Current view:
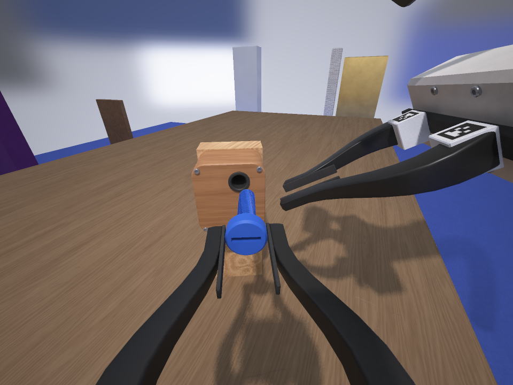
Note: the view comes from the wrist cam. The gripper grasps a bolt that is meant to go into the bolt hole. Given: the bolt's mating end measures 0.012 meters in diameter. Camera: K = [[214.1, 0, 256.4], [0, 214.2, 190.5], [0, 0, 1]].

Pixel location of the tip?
(246, 196)
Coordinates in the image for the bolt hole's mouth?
(239, 182)
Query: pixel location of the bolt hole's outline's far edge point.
(239, 189)
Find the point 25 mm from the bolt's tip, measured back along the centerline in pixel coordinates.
(246, 212)
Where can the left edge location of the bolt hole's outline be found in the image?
(231, 182)
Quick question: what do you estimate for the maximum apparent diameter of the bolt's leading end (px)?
15 px
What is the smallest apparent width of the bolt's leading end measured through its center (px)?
14 px
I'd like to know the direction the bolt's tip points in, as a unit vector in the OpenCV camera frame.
[-0.04, -0.41, 0.91]
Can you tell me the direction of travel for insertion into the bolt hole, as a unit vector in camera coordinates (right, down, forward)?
[-0.07, -0.47, 0.88]
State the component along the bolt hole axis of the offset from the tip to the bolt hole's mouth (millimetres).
24.1 mm
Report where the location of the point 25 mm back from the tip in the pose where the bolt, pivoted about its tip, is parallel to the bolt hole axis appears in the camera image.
(247, 214)
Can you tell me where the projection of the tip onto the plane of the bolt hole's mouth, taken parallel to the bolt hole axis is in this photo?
(246, 182)
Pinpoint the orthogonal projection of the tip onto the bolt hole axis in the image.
(238, 196)
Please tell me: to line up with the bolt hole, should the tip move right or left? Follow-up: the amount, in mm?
Left, 6.0 mm
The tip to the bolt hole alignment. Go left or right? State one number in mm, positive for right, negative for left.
-6.0
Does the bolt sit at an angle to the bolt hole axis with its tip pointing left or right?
Right
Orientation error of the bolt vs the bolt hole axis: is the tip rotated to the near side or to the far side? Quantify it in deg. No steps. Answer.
Far side, 4°
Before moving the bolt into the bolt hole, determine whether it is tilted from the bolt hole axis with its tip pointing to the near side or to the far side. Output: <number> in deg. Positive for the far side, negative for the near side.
4
